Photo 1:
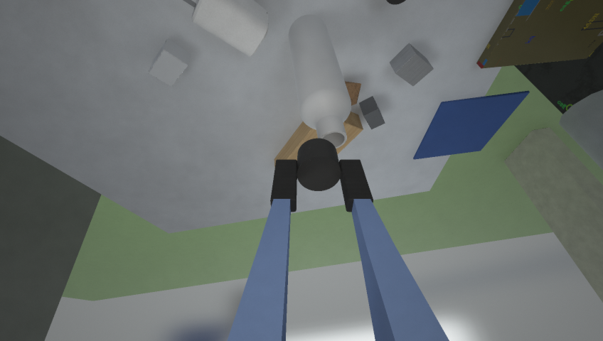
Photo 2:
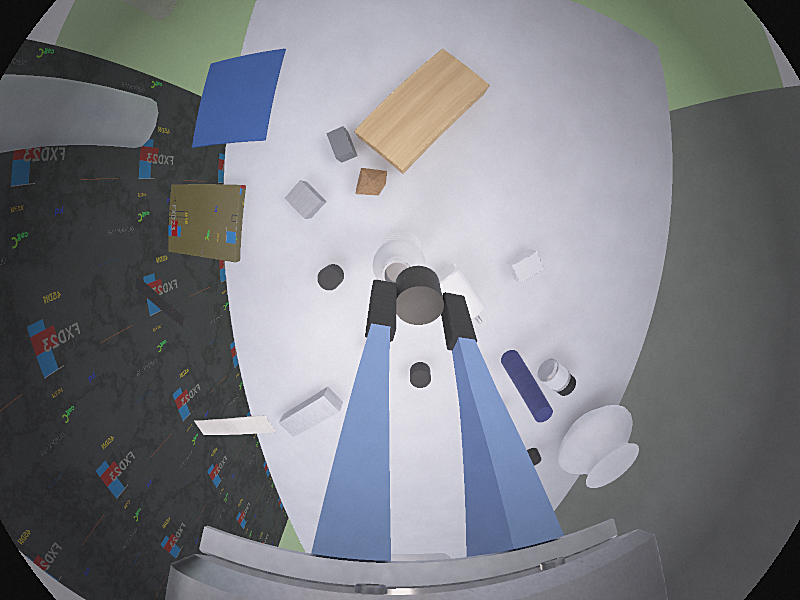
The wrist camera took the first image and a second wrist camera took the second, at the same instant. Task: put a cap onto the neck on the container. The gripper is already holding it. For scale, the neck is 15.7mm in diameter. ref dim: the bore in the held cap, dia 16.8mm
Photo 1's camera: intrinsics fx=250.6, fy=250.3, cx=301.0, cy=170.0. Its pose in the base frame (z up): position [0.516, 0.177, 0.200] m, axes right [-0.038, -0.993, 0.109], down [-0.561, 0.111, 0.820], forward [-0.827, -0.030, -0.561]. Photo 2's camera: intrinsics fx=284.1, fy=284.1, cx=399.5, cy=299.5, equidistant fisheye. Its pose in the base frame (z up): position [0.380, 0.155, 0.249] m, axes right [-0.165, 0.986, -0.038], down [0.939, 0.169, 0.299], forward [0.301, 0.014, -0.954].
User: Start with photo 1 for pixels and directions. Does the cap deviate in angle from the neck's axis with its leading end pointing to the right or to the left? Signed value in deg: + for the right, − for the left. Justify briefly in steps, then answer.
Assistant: Leading end at (317, 155)
10 mm back along its center line: (318, 166)
If it were straight, that would be at (320, 170)
The difference has a component of 0.7 px to the left
At about 2.01 px/mm, that's 0.7 / 2.01 = 0.3 mm
Its rear end leans asin(0.3 / 10) = 2° that way, so its leading end points to the right
Final answer: 2
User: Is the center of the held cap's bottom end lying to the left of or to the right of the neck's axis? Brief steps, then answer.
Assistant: Leading end at (317, 155), neck at (332, 140)
Gap along the axis ≈ 9.3 mm
Pushed straight on, it lands at (314, 141)
Its miss has a component of 18.1 px to the left
Scale that way ≈ 1.84 px/mm
Offset = 18.1 / 1.84 = 9.8 mm
Final answer: left
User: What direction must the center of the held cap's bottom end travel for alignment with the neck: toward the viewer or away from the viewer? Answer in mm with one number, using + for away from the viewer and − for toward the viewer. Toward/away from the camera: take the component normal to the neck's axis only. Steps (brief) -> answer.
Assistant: Photo 1: leading end at (317, 155), neck at (332, 140)
Photo 2: leading end at (417, 284), neck at (397, 275)
Let g be the gap along the axis, d the offset away from photo 1's camera, and s the offset to the right in photo 1
s ≈ -9.9 mm
In photo 1 it looks 5.4 mm out along the axis: 0.77 g + 0.64 d + 0.03 s = 5.4
In photo 2 it looks 2.2 mm out along the axis: 0.22 g - 0.95 d + 0.21 s = 2.2
Solving: g = 9.3 mm, d = -2.3 mm
Final answer: 2.3
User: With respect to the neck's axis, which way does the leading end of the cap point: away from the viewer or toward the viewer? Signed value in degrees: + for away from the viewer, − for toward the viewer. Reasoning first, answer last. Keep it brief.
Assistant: If it were straight, the cap would be seen about 53° from end-on
It's seen about 34° from end-on
Its rear end leans 53 - 34 = 19° toward the viewer, so its leading end points away from the viewer
Final answer: 19
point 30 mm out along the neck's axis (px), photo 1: (344, 187)
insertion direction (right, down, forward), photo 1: [-0.11, -0.82, 0.56]
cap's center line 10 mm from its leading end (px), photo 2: (418, 297)
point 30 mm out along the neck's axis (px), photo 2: (393, 291)
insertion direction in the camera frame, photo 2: [0.04, -0.30, 0.95]
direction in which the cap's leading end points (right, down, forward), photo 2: [0.00, -0.60, 0.80]
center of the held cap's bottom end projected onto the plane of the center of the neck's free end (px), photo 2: (417, 279)
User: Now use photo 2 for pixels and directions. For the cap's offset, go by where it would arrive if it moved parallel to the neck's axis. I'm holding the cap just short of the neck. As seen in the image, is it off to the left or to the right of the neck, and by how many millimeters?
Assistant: To the right, 9.9 mm
